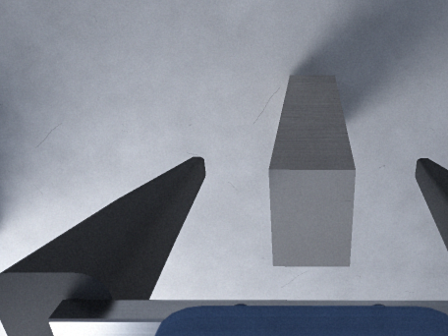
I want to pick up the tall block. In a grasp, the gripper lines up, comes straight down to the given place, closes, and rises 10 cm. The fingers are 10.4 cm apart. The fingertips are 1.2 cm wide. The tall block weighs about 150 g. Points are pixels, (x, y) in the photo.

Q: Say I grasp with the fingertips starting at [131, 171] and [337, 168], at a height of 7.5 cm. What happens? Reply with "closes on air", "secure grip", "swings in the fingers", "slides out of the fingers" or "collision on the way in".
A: collision on the way in
